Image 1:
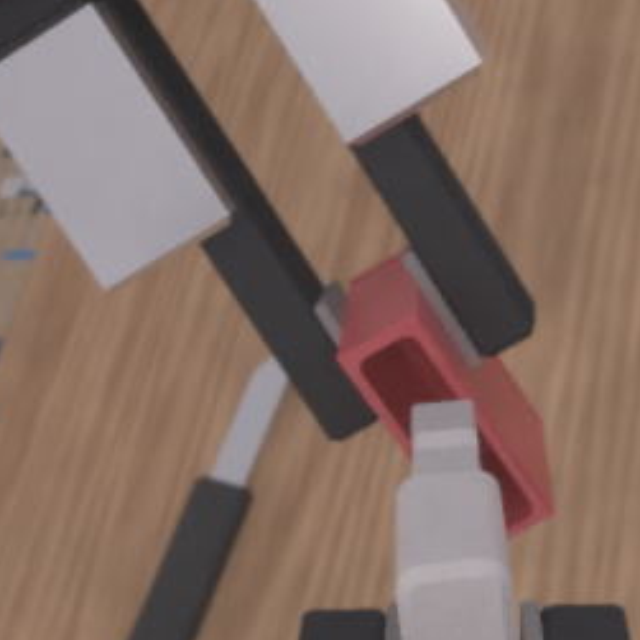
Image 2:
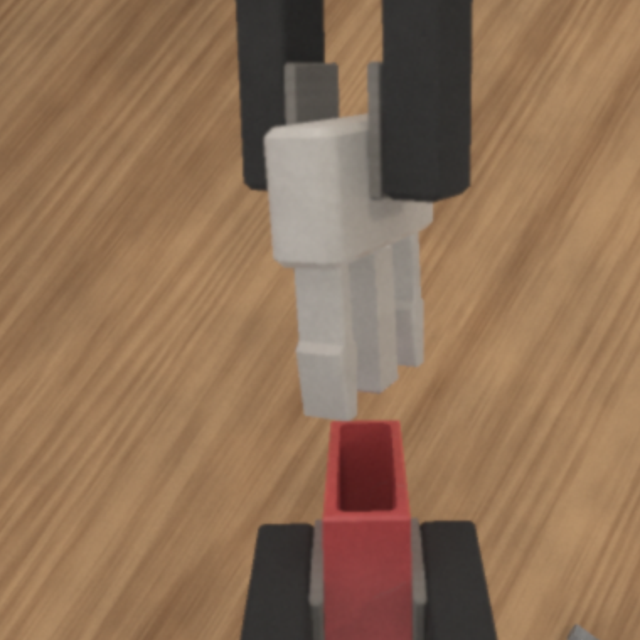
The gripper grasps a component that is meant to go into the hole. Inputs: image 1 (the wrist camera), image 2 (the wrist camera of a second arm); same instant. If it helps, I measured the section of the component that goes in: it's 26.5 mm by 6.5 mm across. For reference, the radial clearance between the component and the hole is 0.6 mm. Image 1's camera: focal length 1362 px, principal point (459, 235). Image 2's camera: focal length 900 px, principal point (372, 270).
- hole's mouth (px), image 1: (448, 440)
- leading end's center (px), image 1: (452, 500)
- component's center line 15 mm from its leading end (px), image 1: (458, 581)
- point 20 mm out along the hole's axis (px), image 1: (448, 539)
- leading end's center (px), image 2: (368, 386)
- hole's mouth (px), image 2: (365, 462)
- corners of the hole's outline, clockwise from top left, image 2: (339, 423), (390, 422), (398, 511), (334, 512)
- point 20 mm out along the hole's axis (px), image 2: (363, 320)
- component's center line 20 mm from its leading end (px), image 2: (360, 240)
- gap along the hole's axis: 1.03 cm
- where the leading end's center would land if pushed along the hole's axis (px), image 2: (369, 457)
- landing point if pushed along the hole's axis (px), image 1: (451, 451)
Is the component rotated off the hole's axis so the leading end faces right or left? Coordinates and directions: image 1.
left
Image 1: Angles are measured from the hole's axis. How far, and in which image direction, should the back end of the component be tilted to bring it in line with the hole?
2° to the left
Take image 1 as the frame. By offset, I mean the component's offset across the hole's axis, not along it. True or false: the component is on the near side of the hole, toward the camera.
False
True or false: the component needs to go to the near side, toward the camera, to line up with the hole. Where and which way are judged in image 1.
True
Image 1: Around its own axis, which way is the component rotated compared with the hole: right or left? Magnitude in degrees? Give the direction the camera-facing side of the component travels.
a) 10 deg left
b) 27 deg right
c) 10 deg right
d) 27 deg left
b
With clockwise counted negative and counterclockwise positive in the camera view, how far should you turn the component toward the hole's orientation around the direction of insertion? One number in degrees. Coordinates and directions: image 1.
+27°
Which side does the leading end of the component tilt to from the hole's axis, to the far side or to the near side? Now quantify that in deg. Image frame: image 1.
1 deg to the far side
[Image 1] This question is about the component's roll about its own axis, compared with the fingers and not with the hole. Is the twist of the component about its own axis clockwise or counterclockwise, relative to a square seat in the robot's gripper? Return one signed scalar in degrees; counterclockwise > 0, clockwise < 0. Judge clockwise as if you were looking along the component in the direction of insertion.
4
